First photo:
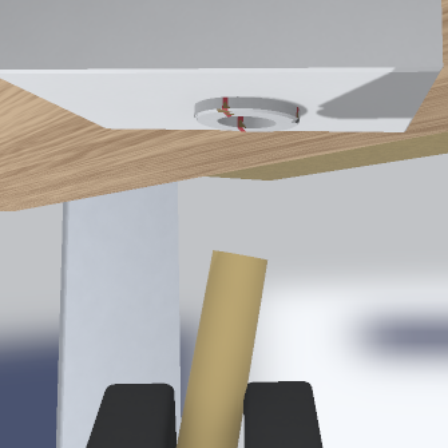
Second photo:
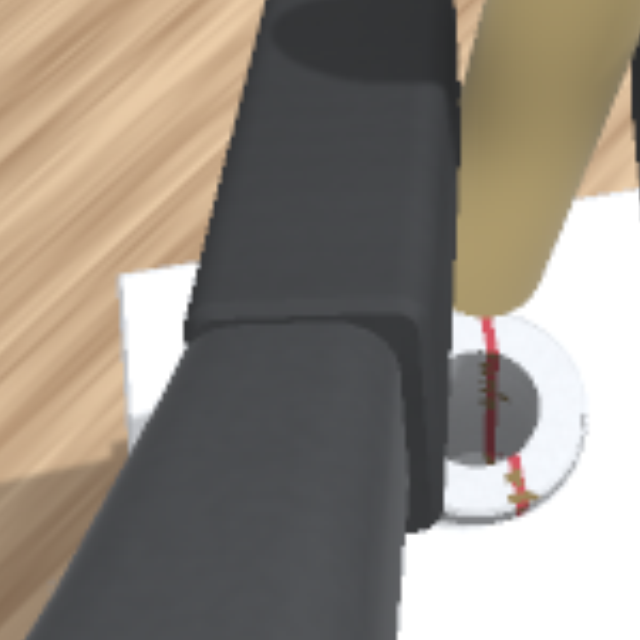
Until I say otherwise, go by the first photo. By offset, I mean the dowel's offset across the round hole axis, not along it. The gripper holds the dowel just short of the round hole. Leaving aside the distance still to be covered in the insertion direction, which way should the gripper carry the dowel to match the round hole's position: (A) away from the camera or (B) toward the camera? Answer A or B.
B

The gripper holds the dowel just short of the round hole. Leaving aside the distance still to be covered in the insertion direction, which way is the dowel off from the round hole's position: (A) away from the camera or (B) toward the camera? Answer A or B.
A

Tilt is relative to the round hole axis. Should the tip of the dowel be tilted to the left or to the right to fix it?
The tip should be tilted to the left.

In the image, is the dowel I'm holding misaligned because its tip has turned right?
Yes

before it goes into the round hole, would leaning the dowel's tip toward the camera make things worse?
no

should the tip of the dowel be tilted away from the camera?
no
